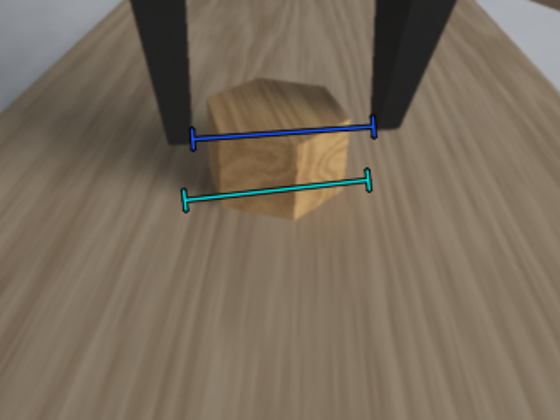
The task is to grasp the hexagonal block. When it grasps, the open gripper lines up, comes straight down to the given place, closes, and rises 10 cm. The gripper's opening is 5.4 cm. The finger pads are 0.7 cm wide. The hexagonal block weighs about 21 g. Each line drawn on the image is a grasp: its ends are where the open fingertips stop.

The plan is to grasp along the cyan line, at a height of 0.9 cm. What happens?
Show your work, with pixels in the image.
Open fingertips: [184, 200] and [368, 180]
Way in: clear.
The fingers overlap it by 1.7 cm from their tips.
They meet a corner or a slope.
That's too steep for friction to hold.
Answer: It slips out as the fingers close.
